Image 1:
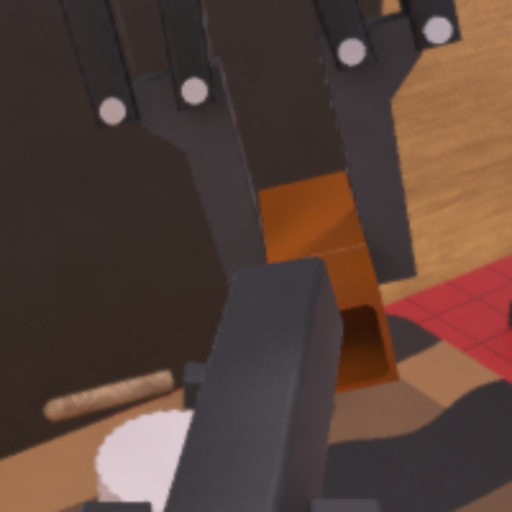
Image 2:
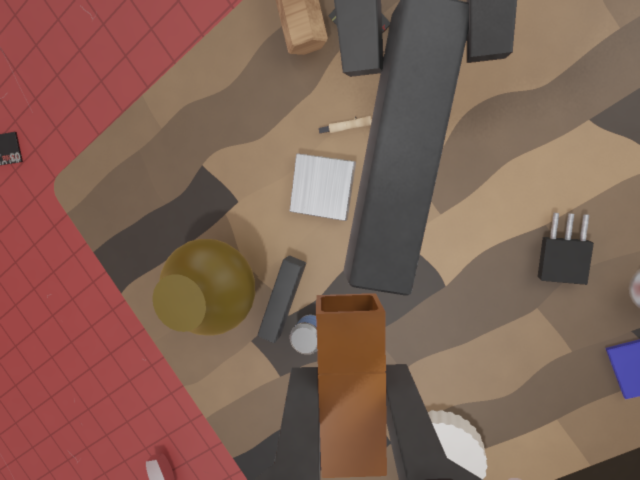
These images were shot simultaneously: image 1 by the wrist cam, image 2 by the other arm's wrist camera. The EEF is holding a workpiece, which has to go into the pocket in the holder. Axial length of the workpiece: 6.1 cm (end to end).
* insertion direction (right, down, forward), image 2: [0.03, 0.99, 0.14]
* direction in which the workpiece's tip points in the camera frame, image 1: [0.21, -0.47, 0.86]
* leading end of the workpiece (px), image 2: (375, 283)
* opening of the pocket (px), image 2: (348, 302)
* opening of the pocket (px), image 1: (338, 349)

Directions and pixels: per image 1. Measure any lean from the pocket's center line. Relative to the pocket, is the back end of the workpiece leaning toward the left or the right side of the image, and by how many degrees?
Toward the left side, 12 degrees

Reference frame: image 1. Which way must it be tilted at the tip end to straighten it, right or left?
left

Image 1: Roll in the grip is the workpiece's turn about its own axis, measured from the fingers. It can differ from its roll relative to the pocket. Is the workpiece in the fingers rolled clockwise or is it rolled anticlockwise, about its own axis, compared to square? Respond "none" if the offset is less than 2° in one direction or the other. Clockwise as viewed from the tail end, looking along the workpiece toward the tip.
anticlockwise
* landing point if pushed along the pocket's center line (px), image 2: (375, 324)
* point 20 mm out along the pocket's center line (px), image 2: (346, 232)
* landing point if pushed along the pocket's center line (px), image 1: (284, 265)
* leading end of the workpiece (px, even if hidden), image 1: (289, 298)

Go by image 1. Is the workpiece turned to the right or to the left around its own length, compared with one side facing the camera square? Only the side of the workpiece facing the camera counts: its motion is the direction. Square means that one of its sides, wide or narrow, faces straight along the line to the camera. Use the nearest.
left

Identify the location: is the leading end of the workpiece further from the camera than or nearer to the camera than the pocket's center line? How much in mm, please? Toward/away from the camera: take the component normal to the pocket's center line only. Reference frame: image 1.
18 mm nearer

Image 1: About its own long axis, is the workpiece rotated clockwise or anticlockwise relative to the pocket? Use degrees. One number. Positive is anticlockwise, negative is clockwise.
+2
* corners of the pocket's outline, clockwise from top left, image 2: (320, 296), (372, 294), (379, 310), (321, 312)
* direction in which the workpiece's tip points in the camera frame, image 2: [-0.17, 0.97, 0.16]
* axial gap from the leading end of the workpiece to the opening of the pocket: 10 mm

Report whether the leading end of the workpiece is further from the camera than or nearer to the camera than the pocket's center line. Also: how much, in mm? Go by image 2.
18 mm nearer

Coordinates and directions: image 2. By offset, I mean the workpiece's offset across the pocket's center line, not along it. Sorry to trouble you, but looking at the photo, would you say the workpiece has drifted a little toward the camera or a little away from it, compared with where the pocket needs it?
toward
